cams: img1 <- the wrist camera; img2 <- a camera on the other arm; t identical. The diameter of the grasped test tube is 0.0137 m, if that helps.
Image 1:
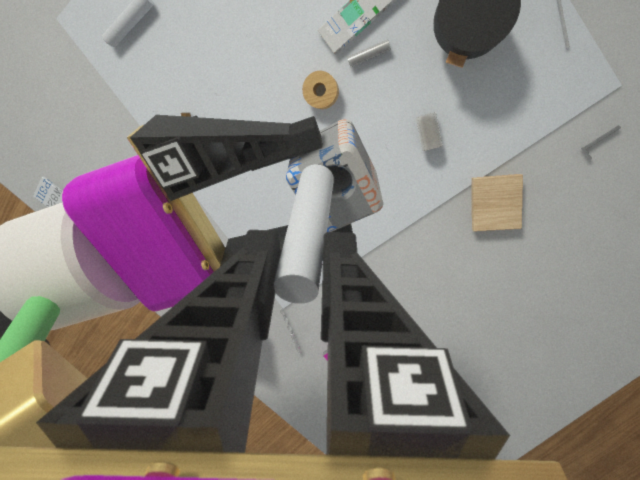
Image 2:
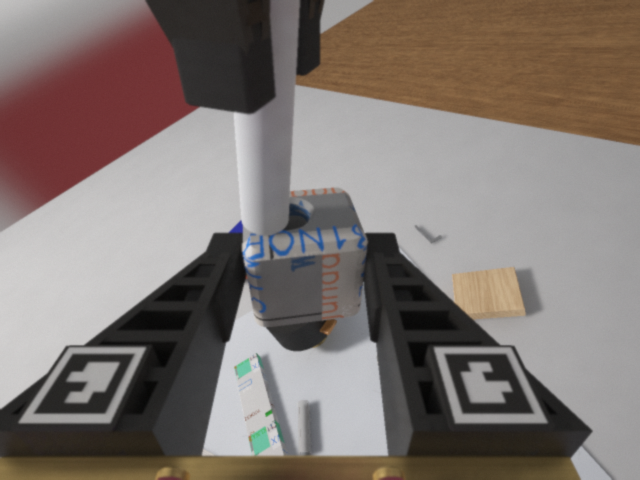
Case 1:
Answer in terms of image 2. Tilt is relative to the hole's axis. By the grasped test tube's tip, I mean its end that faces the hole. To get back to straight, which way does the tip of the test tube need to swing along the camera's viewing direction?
Toward the camera

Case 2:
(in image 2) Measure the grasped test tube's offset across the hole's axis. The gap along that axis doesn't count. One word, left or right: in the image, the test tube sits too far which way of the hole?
left

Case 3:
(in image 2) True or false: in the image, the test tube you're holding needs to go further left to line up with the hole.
False

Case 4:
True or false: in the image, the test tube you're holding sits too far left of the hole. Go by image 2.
True

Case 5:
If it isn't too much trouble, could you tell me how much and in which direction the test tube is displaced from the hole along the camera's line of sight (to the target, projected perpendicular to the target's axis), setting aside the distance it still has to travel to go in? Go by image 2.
4.9 mm toward the camera

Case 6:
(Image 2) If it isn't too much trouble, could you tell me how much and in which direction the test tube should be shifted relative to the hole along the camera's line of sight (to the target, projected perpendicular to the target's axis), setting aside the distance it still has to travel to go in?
4.9 mm away from the camera

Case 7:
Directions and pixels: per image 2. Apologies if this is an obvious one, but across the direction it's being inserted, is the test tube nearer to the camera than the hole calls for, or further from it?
nearer

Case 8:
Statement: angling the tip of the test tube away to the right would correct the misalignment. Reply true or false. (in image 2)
true

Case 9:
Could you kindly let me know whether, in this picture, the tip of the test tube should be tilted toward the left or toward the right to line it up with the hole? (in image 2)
The tip should be tilted toward the right.
